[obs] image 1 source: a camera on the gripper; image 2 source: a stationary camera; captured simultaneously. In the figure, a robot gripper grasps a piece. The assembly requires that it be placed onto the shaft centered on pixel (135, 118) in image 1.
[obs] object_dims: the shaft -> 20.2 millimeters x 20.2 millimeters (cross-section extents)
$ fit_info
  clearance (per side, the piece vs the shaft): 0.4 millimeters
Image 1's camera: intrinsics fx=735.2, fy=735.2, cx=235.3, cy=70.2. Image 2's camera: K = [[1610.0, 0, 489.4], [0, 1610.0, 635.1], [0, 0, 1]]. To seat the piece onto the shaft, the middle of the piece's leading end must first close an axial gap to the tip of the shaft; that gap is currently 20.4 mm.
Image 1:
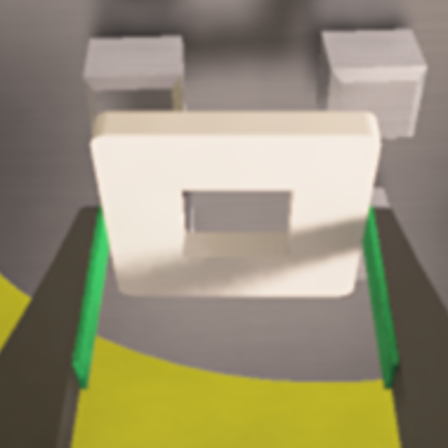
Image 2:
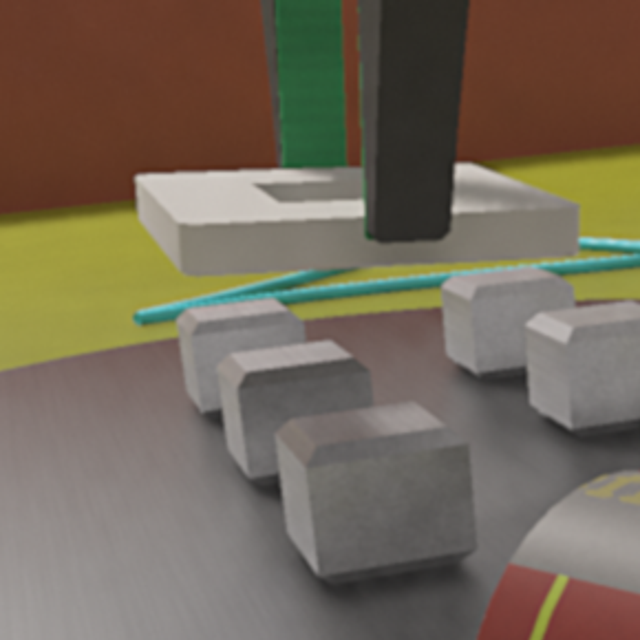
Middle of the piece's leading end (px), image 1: [235, 199]
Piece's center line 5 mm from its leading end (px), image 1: [235, 220]
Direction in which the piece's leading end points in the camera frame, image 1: [0.00, -0.66, 0.75]
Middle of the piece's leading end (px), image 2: [345, 236]
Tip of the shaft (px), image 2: [367, 422]
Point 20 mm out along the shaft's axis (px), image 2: [349, 260]
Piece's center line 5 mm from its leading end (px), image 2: [344, 197]
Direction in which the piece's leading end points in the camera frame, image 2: [0.00, 0.92, 0.38]
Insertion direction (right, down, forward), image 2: [0.08, 0.93, 0.36]
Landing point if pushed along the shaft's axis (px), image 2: [361, 388]
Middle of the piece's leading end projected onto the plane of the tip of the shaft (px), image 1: [231, 129]

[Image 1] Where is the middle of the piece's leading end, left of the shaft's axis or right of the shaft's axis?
Right

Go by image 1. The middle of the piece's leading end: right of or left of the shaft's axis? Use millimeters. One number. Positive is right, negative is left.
20

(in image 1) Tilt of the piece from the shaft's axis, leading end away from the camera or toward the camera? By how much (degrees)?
Toward, 3.9°

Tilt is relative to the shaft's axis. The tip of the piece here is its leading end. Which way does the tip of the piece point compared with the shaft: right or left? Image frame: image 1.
Right

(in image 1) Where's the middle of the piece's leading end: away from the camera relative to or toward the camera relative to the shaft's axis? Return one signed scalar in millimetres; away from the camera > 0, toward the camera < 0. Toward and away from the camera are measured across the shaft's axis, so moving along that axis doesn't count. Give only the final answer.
3

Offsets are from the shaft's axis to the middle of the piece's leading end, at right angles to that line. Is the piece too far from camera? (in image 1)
Yes

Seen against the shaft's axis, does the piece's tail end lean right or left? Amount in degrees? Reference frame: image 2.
Right, 4.3°

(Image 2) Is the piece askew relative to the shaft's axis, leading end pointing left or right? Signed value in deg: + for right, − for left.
-4.3
